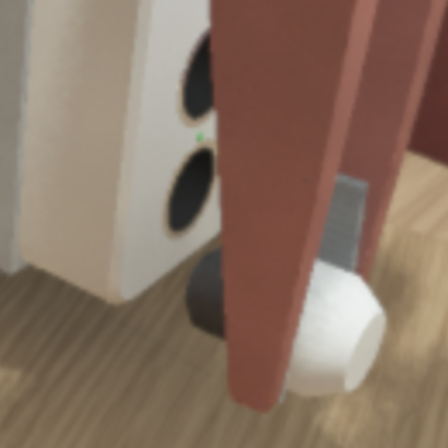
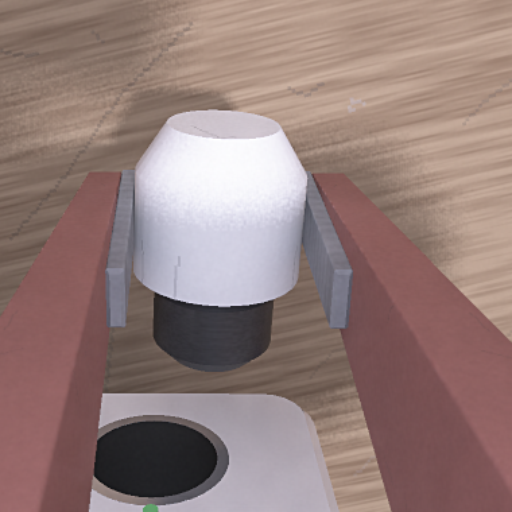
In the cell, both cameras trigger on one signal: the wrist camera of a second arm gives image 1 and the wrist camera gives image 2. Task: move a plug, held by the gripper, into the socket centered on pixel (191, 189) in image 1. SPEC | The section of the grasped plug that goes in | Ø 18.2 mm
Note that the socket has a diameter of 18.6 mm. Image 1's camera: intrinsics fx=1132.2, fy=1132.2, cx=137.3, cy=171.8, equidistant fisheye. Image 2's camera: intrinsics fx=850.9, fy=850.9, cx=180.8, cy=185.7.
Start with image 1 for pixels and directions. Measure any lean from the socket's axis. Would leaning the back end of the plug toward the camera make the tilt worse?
Yes

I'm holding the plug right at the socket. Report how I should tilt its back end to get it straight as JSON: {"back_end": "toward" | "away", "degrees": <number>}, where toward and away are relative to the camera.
{"back_end": "away", "degrees": 3}
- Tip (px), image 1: x=202, y=281
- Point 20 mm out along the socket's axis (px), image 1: x=277, y=225
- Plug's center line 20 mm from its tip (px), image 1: x=289, y=318
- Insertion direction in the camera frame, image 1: [-0.82, -0.35, 0.45]
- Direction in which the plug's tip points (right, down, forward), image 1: [-0.81, -0.32, 0.49]
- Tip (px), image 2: x=210, y=350
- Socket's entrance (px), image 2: x=152, y=456
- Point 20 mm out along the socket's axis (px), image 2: x=152, y=330
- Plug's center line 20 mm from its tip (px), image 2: x=217, y=231
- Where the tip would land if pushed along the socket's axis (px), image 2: x=209, y=407
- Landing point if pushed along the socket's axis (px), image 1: x=160, y=261
